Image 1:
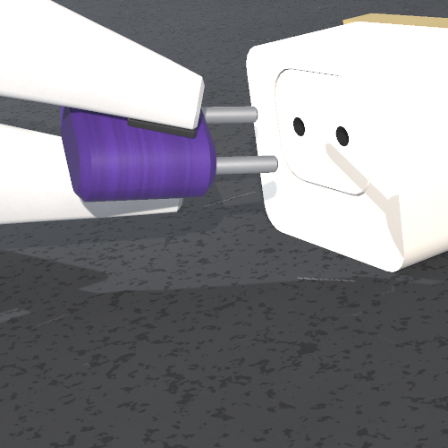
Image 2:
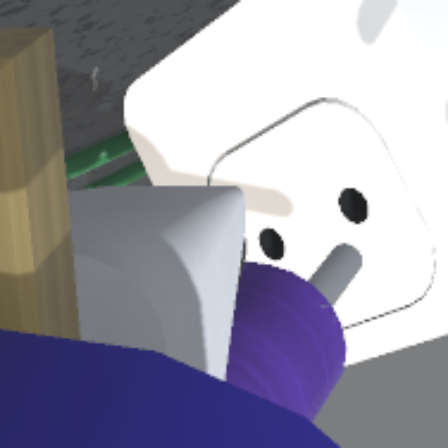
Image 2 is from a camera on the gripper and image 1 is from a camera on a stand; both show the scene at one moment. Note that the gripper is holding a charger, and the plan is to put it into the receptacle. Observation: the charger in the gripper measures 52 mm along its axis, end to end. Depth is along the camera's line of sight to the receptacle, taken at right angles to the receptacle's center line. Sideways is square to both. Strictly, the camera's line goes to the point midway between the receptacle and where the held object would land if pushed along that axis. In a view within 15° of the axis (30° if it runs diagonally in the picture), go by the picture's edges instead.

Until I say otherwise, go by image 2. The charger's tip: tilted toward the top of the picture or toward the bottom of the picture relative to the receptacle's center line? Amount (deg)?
up, 11 degrees

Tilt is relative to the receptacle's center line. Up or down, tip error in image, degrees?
Up 11°

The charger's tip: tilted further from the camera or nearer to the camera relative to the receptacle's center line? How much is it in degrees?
further, 13 degrees

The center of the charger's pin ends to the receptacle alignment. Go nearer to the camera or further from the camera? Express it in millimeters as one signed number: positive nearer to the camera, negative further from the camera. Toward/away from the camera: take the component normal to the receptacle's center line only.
-6.5

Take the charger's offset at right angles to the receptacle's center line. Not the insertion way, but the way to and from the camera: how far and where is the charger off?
6.5 mm too close to the camera

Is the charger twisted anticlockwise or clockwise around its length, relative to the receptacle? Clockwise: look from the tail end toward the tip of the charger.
clockwise
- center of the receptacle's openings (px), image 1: (320, 131)
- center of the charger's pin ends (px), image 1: (265, 138)
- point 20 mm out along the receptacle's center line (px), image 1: (257, 150)
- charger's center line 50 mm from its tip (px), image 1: (76, 143)
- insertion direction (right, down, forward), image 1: [0.84, -0.25, 0.49]
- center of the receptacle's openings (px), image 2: (311, 225)
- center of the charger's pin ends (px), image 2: (281, 246)
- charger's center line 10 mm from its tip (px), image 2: (249, 282)
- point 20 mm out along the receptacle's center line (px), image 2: (215, 277)
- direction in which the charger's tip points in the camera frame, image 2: [0.37, -0.30, 0.88]
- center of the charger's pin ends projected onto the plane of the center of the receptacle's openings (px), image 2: (340, 214)
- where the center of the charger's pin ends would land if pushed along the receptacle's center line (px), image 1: (305, 126)
